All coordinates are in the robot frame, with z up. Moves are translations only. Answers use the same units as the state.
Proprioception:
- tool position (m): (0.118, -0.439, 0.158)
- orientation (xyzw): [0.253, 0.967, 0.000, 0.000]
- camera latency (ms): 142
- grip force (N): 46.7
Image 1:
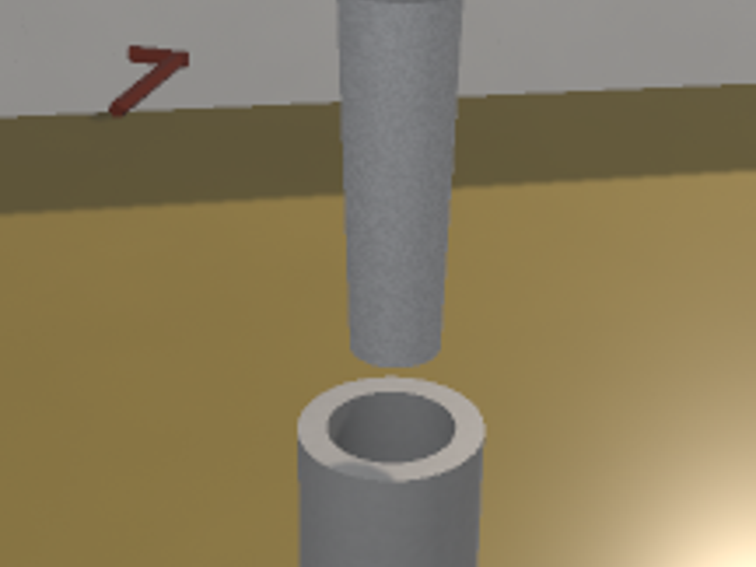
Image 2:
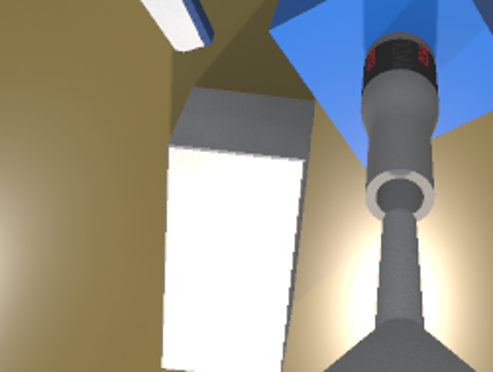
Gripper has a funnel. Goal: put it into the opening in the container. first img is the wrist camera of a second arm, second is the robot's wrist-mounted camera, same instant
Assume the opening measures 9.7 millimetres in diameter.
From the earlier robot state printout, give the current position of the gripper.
(0.118, -0.439, 0.158)
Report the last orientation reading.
[0.253, 0.967, 0.000, 0.000]
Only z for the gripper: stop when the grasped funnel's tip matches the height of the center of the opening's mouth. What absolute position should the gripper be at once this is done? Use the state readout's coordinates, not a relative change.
(0.118, -0.439, 0.151)
